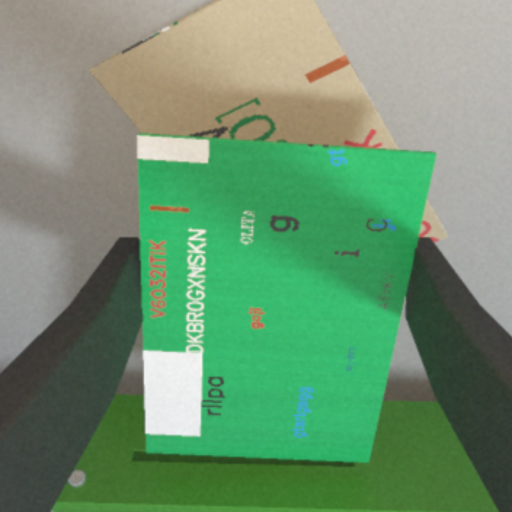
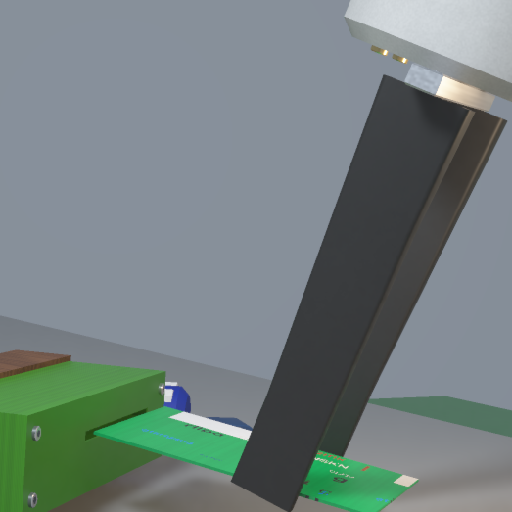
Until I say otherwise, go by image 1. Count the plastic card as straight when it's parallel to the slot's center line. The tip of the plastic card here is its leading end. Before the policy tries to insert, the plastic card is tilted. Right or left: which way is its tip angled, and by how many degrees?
Left, 5 degrees

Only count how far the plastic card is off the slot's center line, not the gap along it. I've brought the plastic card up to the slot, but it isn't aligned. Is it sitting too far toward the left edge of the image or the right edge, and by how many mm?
The right edge, 3.7 mm

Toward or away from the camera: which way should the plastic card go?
Away from the camera

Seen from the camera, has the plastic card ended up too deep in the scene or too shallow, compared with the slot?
Too shallow

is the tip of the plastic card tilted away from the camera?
no
